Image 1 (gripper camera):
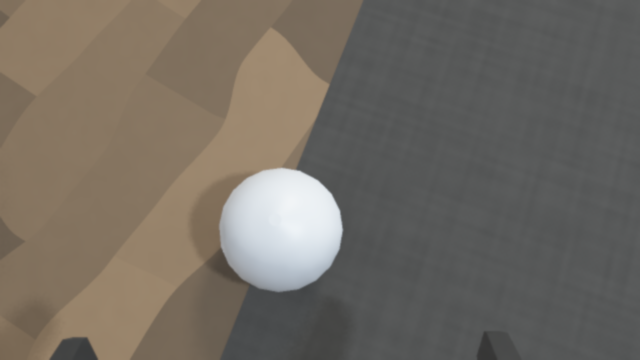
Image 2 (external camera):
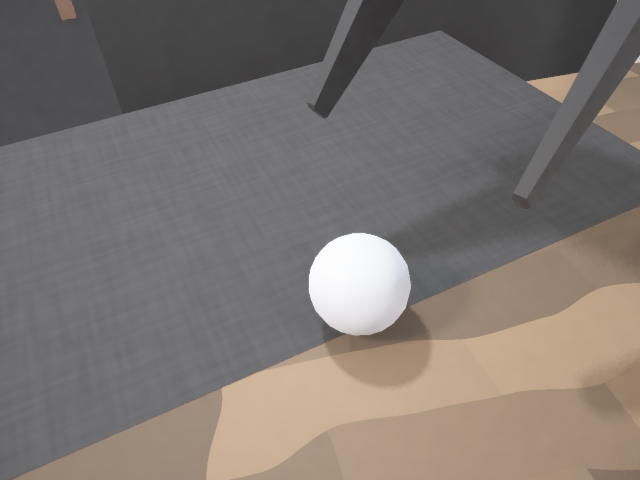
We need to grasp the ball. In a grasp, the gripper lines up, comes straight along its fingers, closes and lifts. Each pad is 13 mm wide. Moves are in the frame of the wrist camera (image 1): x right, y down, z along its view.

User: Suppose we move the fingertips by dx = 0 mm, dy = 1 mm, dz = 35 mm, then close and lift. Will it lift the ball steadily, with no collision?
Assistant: No.
